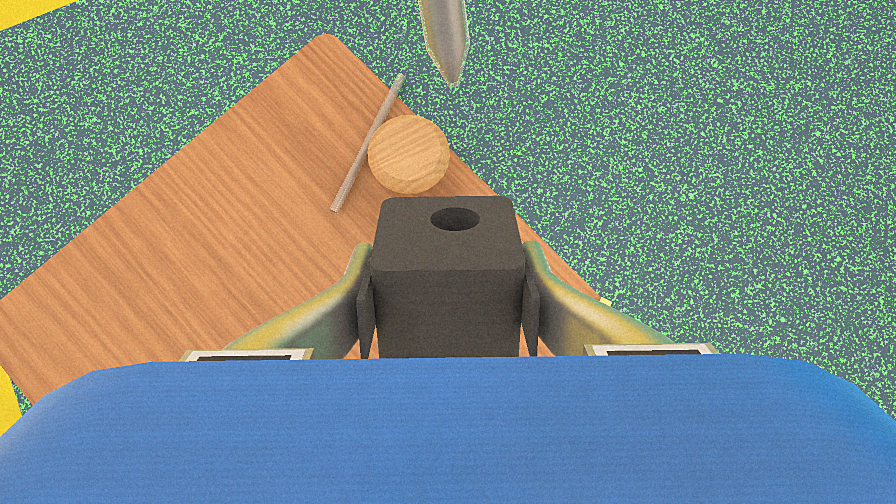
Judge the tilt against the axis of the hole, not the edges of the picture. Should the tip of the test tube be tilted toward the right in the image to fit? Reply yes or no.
no

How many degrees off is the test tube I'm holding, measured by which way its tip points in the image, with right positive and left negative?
8.2°

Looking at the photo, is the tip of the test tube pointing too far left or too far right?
It's pointing too far right.
